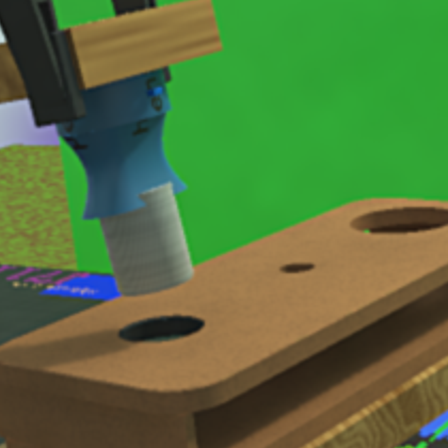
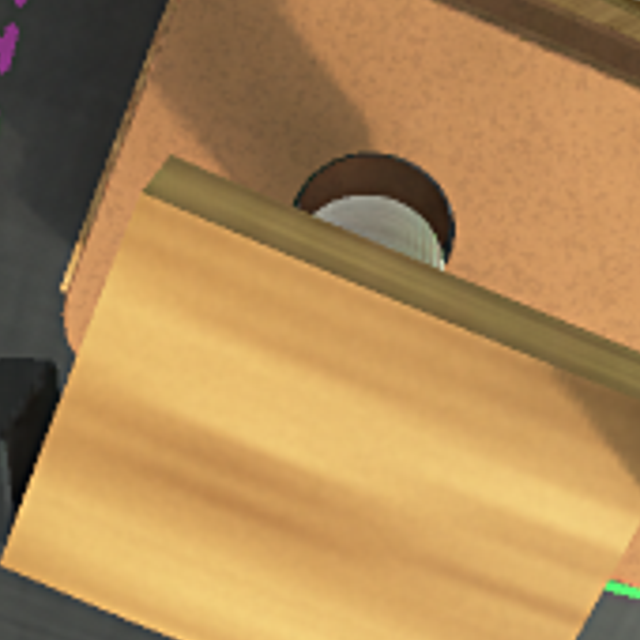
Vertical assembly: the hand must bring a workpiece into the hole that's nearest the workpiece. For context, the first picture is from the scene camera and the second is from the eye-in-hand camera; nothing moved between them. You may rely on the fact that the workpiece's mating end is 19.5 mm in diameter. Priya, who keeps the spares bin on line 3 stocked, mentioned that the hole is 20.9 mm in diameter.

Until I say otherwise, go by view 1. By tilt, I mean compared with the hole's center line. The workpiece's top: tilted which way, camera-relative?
Away from the camera.

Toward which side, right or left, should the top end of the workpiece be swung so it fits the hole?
right

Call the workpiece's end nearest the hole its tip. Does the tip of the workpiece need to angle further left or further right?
Further left
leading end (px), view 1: x=156, y=284
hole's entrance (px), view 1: x=161, y=328
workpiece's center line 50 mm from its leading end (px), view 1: x=106, y=90
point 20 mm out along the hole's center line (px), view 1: x=152, y=252
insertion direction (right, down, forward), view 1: [0.09, 0.96, 0.28]
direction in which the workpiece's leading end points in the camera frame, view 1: [0.21, 0.95, 0.23]
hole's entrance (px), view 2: x=372, y=230
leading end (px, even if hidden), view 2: x=366, y=267
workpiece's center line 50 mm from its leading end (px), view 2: x=345, y=425
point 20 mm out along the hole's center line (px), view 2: x=362, y=296
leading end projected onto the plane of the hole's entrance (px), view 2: x=372, y=230
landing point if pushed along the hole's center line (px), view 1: x=162, y=328
